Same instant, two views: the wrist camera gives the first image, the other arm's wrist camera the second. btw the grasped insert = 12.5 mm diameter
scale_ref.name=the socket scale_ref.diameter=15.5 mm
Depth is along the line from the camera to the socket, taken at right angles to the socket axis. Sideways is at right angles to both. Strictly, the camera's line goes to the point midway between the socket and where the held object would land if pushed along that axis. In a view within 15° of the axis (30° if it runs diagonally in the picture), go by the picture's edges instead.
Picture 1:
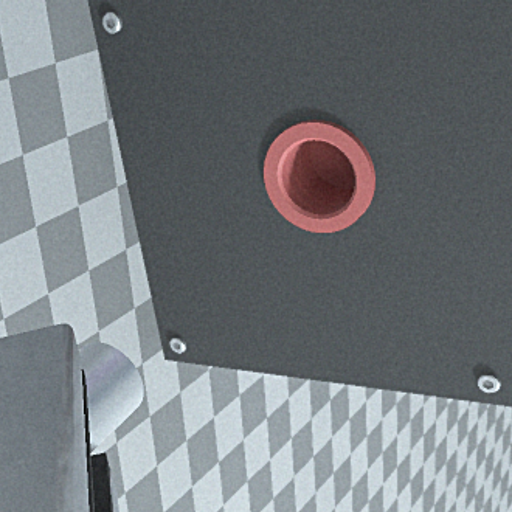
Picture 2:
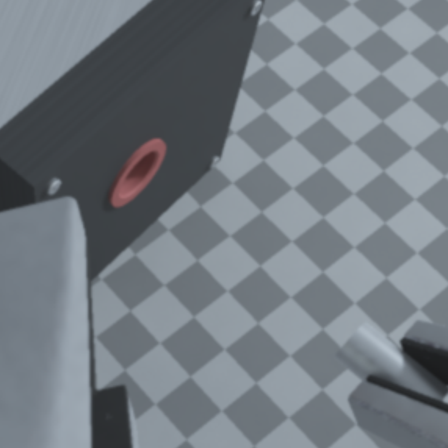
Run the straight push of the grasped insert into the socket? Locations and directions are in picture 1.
Yes. It's lined up and straight, so push it straight in.
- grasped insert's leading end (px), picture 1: x=109, y=377
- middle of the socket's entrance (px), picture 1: x=316, y=179
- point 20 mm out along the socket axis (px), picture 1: x=269, y=222
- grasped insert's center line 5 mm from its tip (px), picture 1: x=90, y=395
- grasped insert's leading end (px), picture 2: x=349, y=339
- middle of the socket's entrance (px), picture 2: x=139, y=174
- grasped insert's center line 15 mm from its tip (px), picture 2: x=395, y=376
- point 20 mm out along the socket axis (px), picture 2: x=191, y=217
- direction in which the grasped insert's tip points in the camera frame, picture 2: [-0.72, -0.65, 0.26]
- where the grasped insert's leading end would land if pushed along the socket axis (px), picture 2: x=140, y=172
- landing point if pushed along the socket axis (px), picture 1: x=319, y=182
